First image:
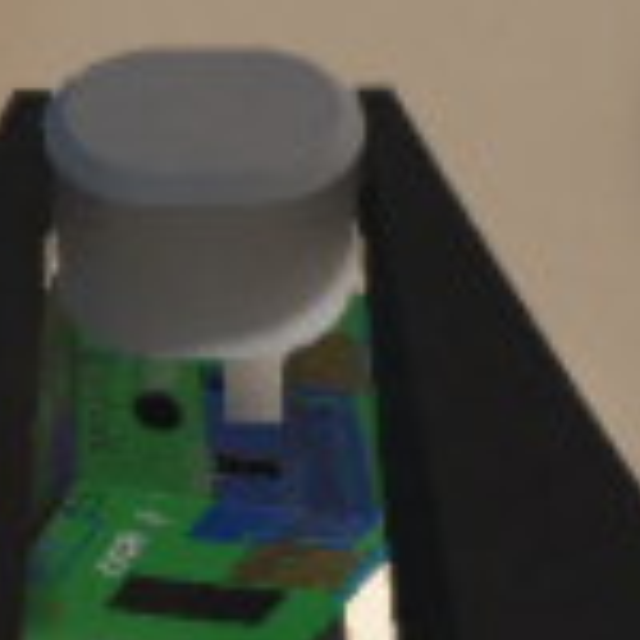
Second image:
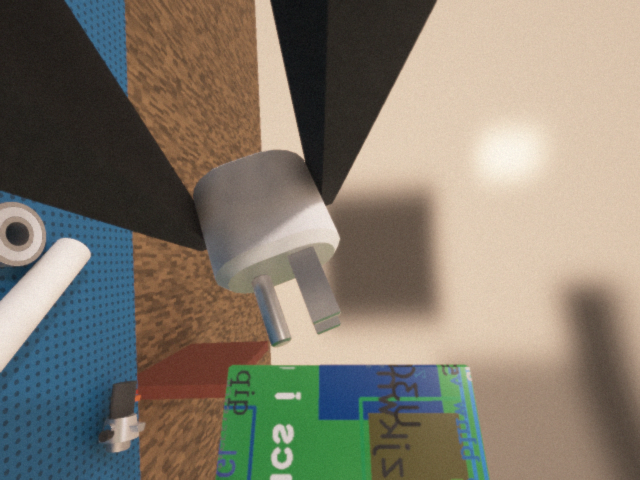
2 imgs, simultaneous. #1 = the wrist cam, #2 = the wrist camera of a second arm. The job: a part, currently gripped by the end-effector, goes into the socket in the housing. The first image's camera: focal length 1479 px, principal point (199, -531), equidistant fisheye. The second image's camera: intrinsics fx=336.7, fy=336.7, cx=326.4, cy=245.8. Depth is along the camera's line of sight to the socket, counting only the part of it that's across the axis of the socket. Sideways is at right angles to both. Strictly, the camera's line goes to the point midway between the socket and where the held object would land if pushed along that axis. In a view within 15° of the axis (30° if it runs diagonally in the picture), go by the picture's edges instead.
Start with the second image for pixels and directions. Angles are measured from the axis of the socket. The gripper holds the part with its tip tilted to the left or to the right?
The tip is tilted to the right.
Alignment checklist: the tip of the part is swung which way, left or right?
right
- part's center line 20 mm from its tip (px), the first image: (204, 271)
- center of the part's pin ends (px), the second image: (307, 334)
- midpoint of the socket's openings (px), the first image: (203, 418)
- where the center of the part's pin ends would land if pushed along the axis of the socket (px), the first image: (181, 414)
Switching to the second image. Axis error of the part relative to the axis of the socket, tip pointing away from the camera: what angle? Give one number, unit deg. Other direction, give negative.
0.3
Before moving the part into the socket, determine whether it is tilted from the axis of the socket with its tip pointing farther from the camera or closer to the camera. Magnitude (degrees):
0.3 degrees farther
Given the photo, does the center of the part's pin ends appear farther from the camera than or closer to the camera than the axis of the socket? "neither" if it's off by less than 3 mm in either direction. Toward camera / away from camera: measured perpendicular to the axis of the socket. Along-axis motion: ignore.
neither
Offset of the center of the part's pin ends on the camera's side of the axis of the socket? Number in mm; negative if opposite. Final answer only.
0
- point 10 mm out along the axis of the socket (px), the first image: (234, 372)
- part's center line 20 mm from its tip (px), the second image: (279, 257)
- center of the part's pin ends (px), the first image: (205, 377)
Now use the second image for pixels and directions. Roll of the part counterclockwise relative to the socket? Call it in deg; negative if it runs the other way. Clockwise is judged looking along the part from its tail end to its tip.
-3.7
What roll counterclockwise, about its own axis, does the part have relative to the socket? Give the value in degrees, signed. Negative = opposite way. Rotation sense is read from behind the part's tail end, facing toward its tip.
-3.7
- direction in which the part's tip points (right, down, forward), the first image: [0.01, 0.95, 0.32]
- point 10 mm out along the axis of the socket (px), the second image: (319, 325)
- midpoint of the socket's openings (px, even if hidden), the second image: (319, 372)
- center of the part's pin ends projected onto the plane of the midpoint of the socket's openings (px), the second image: (306, 372)
